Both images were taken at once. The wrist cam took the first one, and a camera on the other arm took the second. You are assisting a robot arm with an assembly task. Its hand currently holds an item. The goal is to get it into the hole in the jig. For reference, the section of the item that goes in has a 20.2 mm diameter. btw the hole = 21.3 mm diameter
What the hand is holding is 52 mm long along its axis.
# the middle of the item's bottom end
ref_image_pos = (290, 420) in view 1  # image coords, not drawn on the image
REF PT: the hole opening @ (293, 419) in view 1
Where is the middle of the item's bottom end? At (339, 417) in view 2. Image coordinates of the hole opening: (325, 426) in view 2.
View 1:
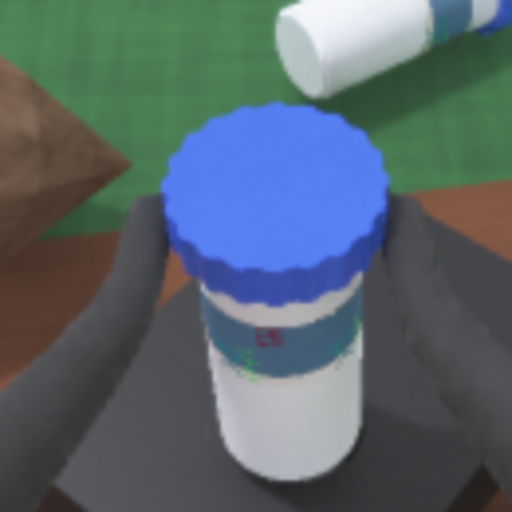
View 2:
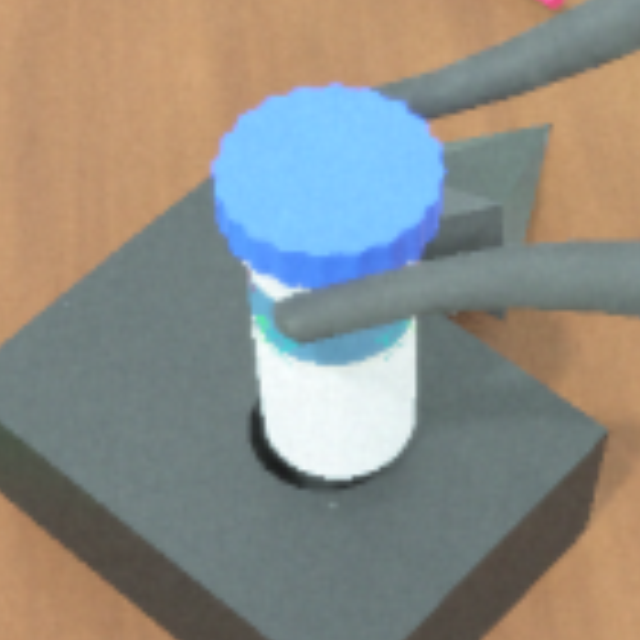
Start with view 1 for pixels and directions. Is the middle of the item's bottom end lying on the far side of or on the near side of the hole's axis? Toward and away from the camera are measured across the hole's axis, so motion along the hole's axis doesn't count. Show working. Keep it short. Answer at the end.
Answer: View 1: tip at (290, 420), hole at (293, 419)
View 2: tip at (339, 417), hole at (325, 426)
Let g be the gap along the axis, d the offset away from view 1's camera, and s the offset to the right in view 1
s ≈ -0.4 mm
In view 1 it looks -0.2 mm out along the axis: 0.5 g + 0.86 d = -0.2
In view 2 it looks 2.0 mm across the axis (right is positive): -0.99 d + 0.12 s = 2.0
Solving: g = 3.2 mm, d = -2.1 mm
So: Near side
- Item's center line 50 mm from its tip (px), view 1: (275, 192)
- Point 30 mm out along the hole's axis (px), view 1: (295, 300)
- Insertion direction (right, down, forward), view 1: [0.00, 0.63, 0.78]
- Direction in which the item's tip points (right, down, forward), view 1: [0.04, 0.64, 0.77]
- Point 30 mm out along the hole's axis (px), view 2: (320, 288)
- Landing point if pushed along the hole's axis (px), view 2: (339, 429)
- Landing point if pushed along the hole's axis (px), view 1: (290, 431)
